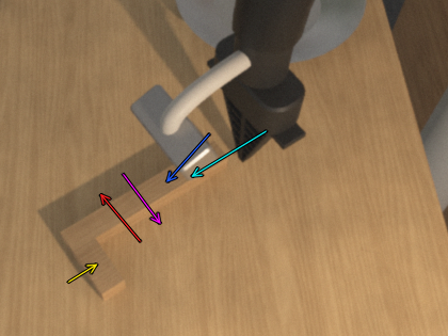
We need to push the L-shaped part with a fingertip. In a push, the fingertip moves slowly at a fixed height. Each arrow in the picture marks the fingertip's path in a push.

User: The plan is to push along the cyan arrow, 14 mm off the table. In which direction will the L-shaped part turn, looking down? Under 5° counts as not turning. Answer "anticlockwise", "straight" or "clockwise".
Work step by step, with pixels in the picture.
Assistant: The push goes from (266, 131) to (192, 175).
In the picture, it goes mostly left.
The center of mass is at (137, 213).
The push's line passes through the center of mass.
Pushing left, through the center of mass, slides it with almost no turn.
Answer: straight
